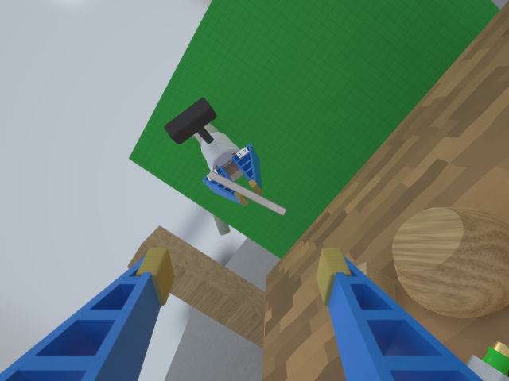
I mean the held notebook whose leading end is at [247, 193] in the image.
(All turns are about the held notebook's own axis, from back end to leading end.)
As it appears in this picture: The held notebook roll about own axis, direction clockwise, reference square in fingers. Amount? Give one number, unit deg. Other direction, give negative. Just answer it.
-26
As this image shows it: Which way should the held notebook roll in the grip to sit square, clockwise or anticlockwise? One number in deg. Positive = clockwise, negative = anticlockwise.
26
